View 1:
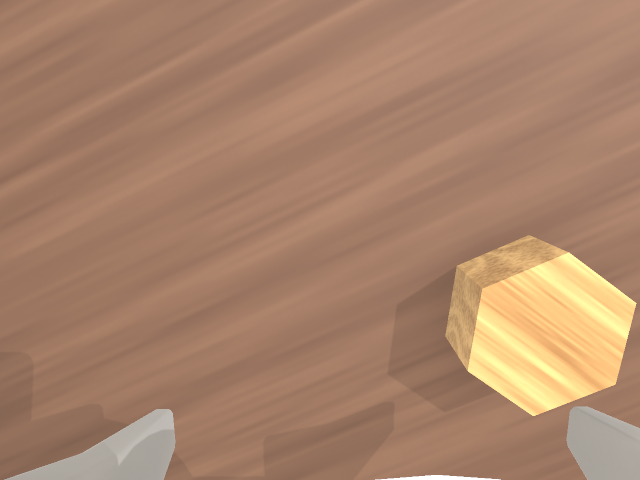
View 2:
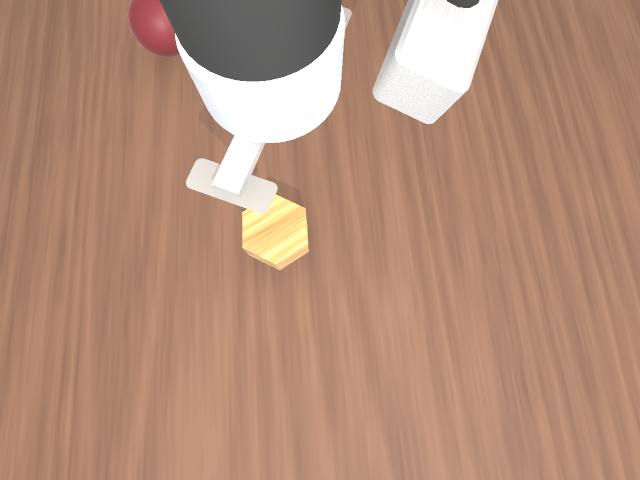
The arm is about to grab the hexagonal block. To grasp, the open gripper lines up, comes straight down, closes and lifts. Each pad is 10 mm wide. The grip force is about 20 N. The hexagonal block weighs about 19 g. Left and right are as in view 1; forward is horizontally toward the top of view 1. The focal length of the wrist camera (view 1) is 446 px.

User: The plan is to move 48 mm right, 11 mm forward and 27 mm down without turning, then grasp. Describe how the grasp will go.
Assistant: It's held firmly, and lifts cleanly.

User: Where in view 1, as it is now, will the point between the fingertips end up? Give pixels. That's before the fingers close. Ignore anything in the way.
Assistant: (531, 333)

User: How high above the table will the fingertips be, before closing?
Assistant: 17 mm

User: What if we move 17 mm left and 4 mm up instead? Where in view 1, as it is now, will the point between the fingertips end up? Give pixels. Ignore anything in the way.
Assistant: (296, 438)

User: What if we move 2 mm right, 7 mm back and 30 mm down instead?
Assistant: (367, 383)

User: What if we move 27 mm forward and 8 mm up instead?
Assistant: (378, 330)

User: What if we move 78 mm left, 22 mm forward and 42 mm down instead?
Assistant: (107, 278)
